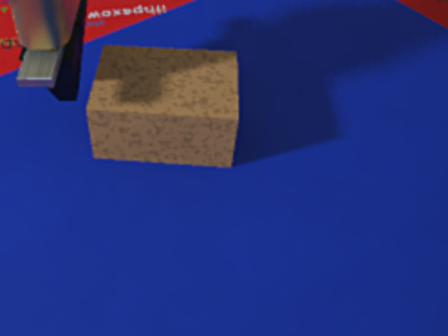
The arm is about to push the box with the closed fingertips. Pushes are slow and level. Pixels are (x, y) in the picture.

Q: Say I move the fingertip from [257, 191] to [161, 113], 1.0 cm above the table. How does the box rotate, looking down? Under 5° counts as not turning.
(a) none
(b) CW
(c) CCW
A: c
